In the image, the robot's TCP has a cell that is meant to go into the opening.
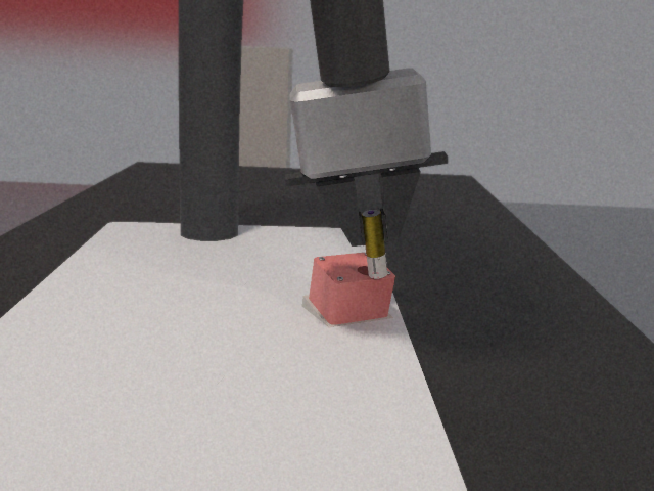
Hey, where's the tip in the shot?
(378, 274)
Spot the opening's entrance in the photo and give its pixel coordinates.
(366, 270)
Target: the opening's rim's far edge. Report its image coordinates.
(367, 266)
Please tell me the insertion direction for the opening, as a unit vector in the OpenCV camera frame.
[-0.13, 0.89, 0.43]
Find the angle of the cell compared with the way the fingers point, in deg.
0°
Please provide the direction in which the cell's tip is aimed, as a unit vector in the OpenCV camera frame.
[0.13, 0.90, 0.41]
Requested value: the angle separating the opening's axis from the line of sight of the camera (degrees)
63°
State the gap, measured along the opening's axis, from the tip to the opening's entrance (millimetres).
1.8 mm
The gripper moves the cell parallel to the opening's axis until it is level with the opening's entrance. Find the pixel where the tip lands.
(377, 276)
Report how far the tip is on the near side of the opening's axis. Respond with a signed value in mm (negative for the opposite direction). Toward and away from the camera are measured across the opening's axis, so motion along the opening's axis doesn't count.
6.4
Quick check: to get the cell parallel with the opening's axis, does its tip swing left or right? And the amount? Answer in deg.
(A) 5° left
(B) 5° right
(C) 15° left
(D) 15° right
C
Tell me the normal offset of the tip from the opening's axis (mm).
11.0 mm
